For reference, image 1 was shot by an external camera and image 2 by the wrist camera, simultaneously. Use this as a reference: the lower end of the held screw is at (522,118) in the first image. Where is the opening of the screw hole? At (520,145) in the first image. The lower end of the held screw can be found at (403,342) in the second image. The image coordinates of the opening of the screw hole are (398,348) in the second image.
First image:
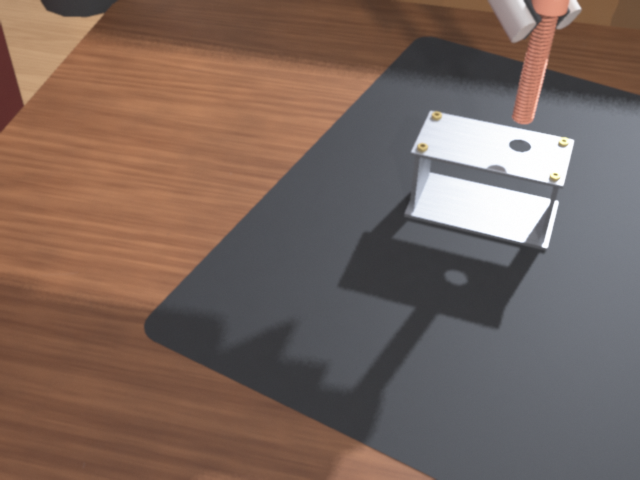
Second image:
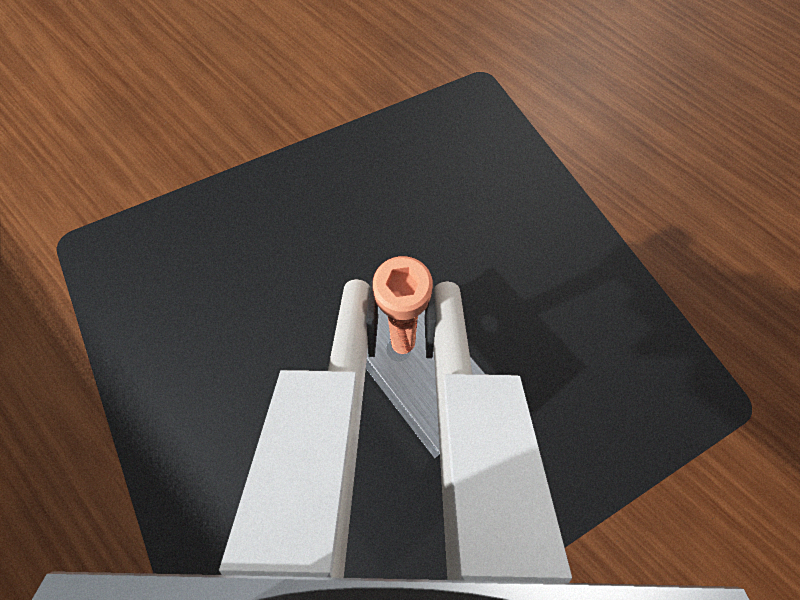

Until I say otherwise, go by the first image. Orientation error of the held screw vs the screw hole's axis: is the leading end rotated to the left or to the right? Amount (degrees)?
left, 1°
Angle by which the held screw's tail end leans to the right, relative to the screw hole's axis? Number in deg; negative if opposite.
1
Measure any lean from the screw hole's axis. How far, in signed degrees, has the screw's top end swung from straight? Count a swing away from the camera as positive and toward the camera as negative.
+2°
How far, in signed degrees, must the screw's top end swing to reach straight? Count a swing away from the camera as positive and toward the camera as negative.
-2°
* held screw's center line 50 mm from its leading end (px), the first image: (541,38)
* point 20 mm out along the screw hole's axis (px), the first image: (526,117)
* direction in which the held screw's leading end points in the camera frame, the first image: [-0.04, 0.74, 0.67]
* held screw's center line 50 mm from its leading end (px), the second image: (402,309)
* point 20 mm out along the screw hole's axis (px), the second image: (400,339)
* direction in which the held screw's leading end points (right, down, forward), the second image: [0.00, 0.33, 0.94]
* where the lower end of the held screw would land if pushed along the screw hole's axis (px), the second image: (401,351)
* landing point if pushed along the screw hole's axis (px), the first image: (516,145)
